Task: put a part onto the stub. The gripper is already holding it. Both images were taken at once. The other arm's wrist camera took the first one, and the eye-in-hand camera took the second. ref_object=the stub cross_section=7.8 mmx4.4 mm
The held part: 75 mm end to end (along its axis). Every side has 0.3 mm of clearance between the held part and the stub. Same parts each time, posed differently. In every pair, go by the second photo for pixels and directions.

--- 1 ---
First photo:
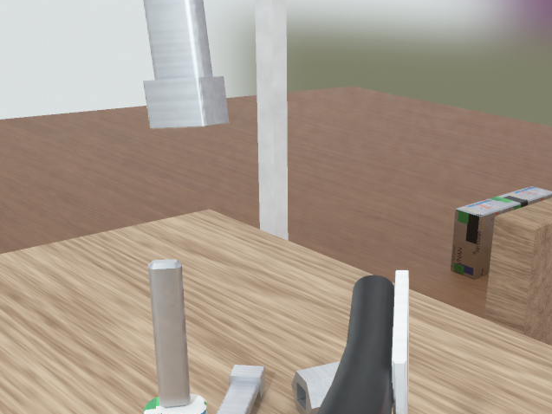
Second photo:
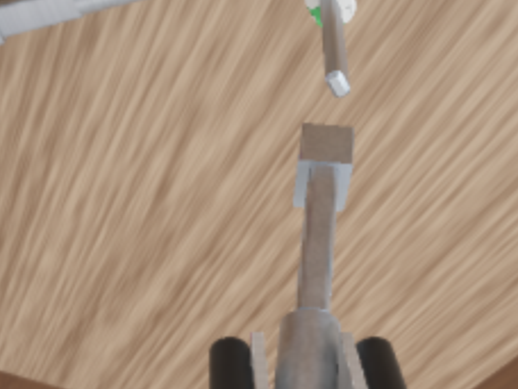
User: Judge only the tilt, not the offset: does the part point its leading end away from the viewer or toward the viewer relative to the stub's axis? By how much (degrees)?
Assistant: toward, 7°

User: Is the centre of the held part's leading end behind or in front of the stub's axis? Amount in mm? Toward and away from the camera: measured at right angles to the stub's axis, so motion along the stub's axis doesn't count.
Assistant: in front, 6.7 mm

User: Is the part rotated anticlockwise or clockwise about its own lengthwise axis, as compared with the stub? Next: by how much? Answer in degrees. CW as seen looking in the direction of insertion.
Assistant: clockwise, 33°

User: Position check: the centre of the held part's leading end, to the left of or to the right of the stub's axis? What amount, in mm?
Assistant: left, 4.1 mm

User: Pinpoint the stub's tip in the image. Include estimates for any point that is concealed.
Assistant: [337, 87]

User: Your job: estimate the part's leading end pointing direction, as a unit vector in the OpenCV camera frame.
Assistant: [0.13, -0.87, 0.48]

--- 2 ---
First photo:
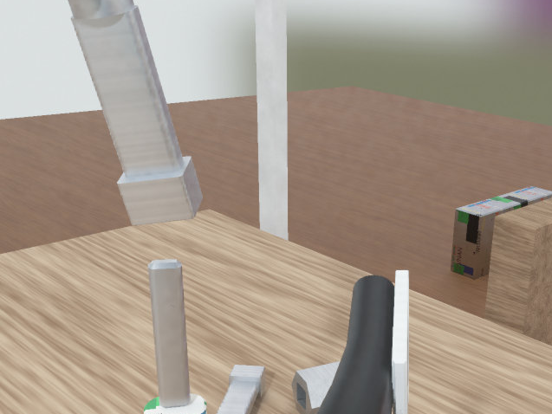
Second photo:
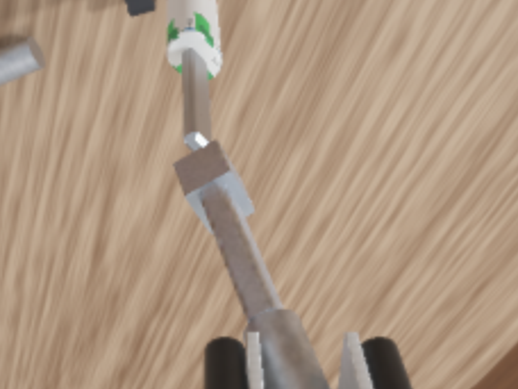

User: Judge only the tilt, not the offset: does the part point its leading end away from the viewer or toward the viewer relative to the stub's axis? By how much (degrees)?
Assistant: toward, 5°

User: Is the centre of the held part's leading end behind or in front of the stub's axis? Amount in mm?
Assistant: in front, 3.6 mm

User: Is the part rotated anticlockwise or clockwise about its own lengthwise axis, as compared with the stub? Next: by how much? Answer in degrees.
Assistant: clockwise, 14°

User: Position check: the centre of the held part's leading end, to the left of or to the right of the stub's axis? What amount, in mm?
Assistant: right, 1.8 mm

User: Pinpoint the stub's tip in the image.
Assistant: [198, 148]

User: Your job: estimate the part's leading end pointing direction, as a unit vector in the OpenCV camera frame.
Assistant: [-0.27, -0.79, 0.55]

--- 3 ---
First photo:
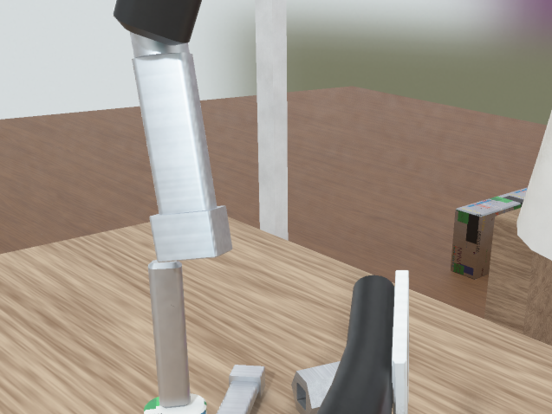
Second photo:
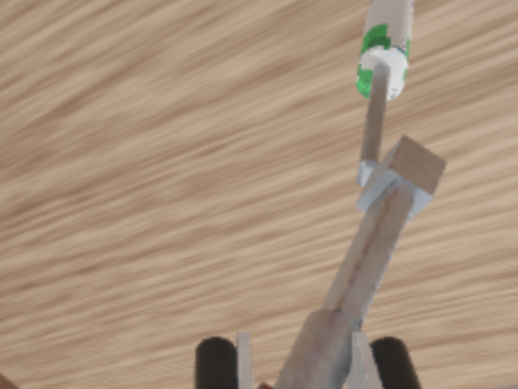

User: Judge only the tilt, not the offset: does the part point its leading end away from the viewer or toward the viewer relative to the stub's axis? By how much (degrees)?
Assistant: toward, 5°

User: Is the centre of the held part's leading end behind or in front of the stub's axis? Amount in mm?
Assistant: in front, 6.6 mm

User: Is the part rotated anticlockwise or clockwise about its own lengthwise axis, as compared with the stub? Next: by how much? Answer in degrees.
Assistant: clockwise, 22°

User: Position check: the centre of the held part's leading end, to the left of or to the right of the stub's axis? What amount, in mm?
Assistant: right, 8.6 mm

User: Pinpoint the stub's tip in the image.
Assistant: [366, 177]

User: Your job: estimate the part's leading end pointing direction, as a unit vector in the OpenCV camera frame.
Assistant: [0.43, -0.78, 0.45]

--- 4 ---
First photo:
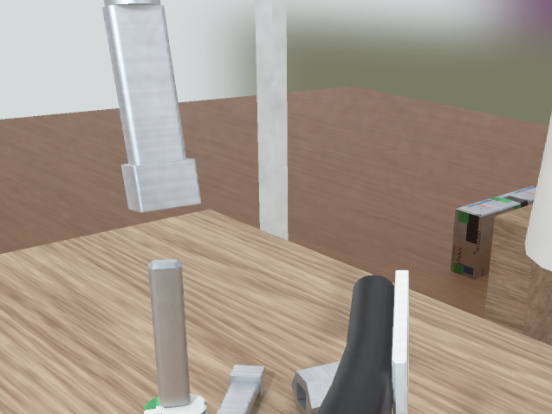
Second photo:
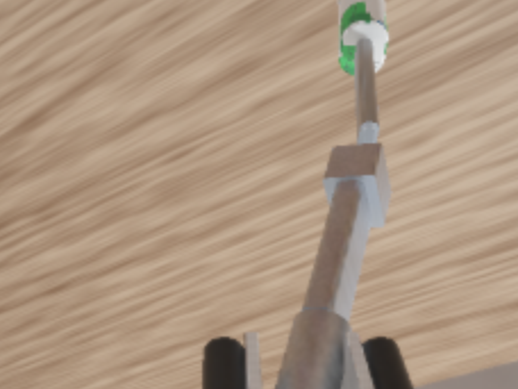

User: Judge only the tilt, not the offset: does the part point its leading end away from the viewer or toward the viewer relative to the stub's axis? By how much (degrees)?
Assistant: toward, 3°

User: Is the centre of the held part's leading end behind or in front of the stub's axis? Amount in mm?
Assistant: in front, 1.3 mm

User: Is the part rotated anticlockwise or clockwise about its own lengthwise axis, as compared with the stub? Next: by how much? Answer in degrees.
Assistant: anticlockwise, 18°

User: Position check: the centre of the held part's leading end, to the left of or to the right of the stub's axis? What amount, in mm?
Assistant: left, 1.7 mm

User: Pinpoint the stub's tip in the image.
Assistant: [368, 139]

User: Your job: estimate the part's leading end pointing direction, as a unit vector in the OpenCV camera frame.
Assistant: [0.28, -0.80, 0.54]

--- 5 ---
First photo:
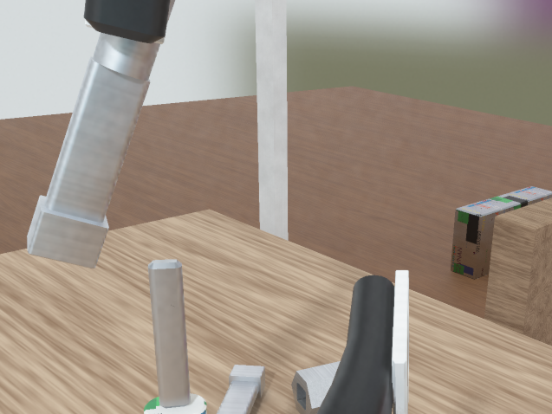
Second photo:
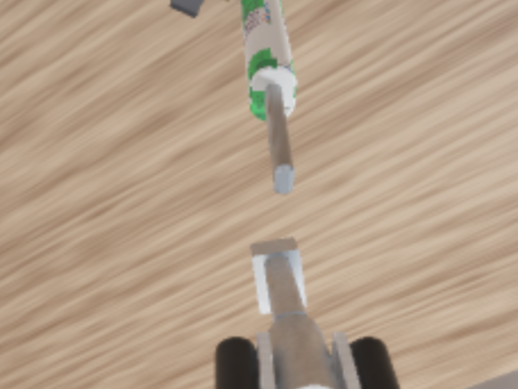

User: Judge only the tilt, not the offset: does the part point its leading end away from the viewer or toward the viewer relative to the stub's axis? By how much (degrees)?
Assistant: away, 22°

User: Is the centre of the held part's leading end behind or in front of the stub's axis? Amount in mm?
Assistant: behind, 22.4 mm

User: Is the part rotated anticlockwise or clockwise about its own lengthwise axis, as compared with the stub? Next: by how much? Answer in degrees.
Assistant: anticlockwise, 9°

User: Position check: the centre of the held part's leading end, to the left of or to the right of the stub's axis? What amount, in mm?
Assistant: left, 4.4 mm

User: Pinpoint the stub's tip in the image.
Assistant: [284, 182]

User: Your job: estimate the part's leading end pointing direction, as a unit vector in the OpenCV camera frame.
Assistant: [0.00, -0.42, 0.91]
